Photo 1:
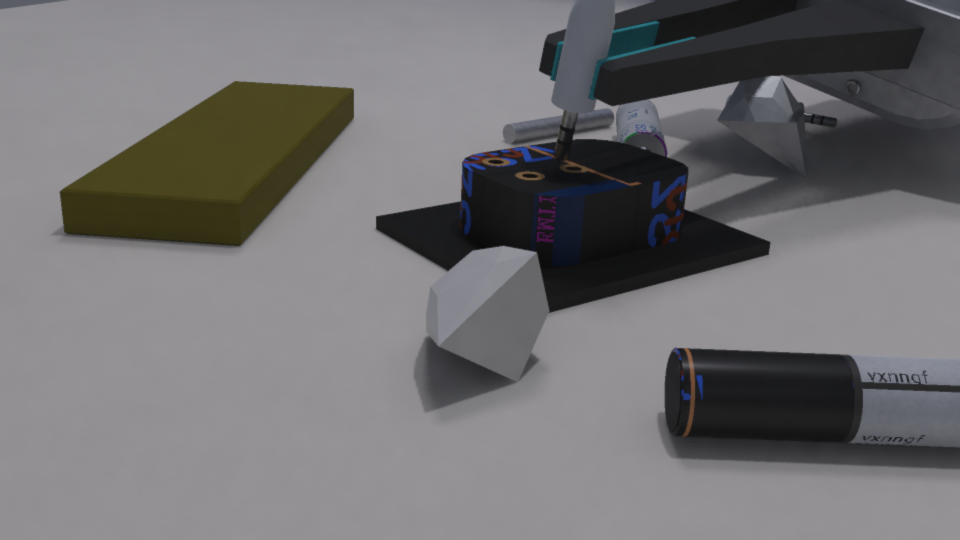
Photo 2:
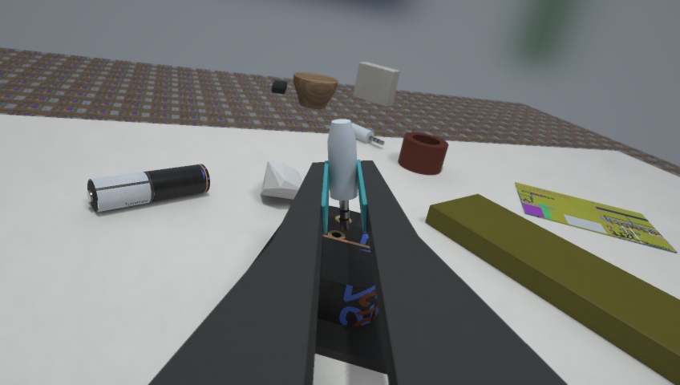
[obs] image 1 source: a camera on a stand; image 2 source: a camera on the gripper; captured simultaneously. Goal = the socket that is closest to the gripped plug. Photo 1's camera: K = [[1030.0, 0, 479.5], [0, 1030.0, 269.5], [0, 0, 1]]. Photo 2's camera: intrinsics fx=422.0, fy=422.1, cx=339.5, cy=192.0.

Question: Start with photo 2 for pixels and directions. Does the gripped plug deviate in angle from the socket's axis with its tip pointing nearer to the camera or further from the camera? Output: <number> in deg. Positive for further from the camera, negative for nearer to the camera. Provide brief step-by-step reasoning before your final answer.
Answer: If it were straight, the gripped plug would be seen about 61° from end-on
It's seen about 63° from end-on
Its top leans 63 - 61 = 2° further from the camera, so its tip points nearer to the camera
So: -2
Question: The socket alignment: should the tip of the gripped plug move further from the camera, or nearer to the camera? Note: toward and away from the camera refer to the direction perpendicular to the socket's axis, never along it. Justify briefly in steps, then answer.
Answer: Photo 2: tip at (345, 229), socket at (336, 235)
Photo 1: tip at (560, 158), socket at (573, 168)
Let g be the gap along the axis, d the offset away from photo 2's camera, and s the offset to the right in photo 2
s ≈ 2.7 mm
In photo 2 it looks 2.8 mm out along the axis: 0.86 g + 0.51 d = 2.8
In photo 1 it looks 2.1 mm out along the axis: 0.96 g - 0.2 d + 0.18 s = 2.1
Solving: g = 2.1 mm, d = 2.0 mm
So: Nearer
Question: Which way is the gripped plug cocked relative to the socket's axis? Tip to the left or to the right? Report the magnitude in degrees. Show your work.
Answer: Tip at (345, 229)
30 mm back along its center line: (342, 153)
If it were straight, that would be at (360, 155)
The difference has a component of 18.0 px to the left
At about 2.86 px/mm, that's 18.0 / 2.86 = 6.3 mm
Its top leans asin(6.3 / 30) = 12° that way, so its tip points to the right
So: Right, 12°
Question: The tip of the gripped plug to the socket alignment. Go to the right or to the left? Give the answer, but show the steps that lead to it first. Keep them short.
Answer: Tip at (345, 229), socket at (336, 235)
Gap along the axis ≈ 2.1 mm
Pushed straight in, it lands at (344, 233)
Its miss has a component of 7.1 px to the right
Scale that way ≈ 2.65 px/mm
Offset = 7.1 / 2.65 = 2.7 mm
So: Left
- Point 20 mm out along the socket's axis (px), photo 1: (580, 84)
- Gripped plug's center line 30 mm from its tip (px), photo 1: (588, 36)
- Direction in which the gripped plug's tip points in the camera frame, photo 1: [-0.16, 0.84, 0.52]
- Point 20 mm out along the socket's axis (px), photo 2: (345, 187)
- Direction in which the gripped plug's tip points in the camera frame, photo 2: [0.04, 0.92, 0.38]
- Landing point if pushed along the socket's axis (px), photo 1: (559, 167)
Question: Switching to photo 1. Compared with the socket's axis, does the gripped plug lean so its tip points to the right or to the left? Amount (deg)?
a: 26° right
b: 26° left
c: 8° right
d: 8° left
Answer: d
